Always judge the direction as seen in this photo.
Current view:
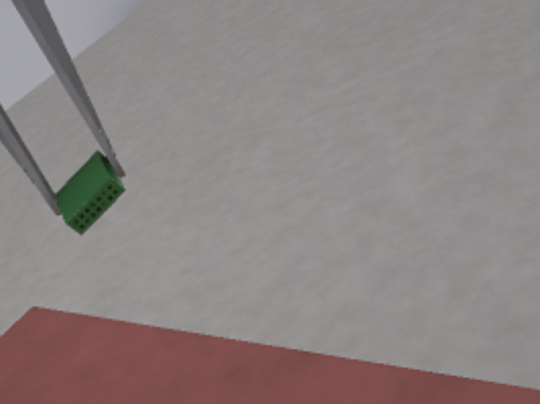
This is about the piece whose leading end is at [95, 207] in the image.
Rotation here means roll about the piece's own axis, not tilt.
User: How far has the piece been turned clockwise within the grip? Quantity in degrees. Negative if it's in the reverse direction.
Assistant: -17
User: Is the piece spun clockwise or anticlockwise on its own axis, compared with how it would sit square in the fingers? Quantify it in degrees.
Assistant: anticlockwise, 17°
